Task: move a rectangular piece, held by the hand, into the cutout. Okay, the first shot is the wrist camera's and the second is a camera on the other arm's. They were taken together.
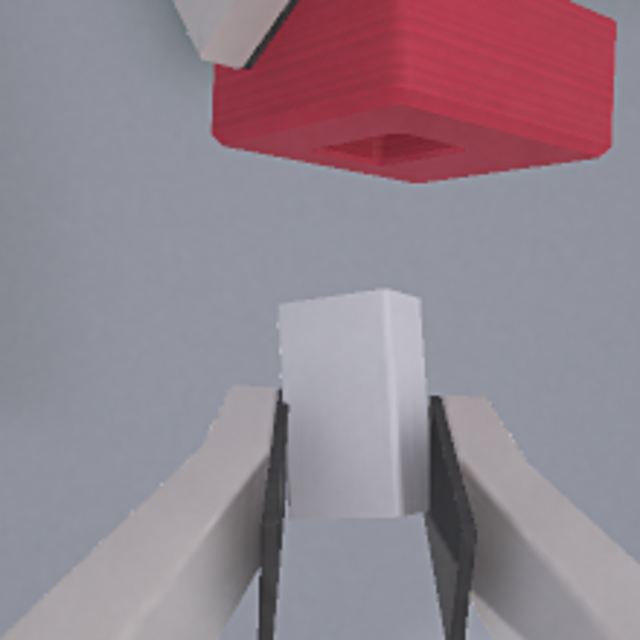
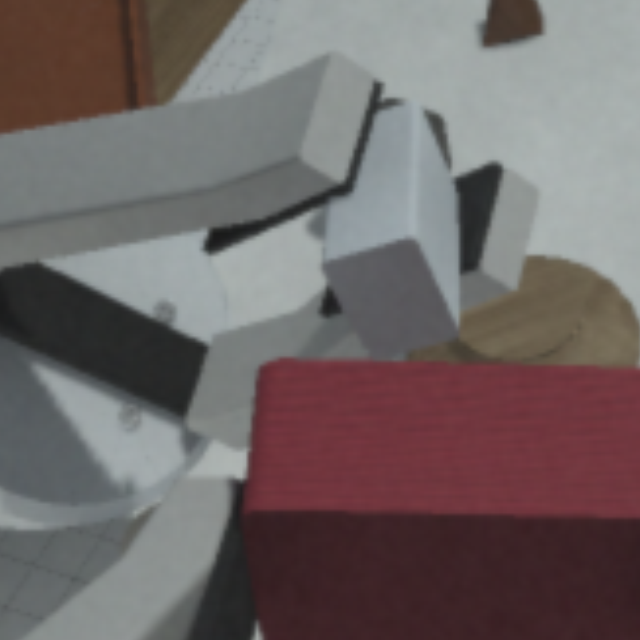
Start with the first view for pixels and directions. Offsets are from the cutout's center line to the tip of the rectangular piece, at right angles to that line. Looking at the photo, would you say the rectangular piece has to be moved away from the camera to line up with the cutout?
Yes
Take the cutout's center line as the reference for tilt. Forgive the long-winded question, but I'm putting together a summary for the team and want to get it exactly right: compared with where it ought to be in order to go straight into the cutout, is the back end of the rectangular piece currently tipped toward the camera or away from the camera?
Toward
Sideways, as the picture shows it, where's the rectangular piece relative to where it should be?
Too far left
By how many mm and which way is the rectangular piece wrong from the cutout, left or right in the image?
4.8 mm left
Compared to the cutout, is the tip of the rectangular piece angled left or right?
Left.
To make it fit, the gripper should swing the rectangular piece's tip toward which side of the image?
Right
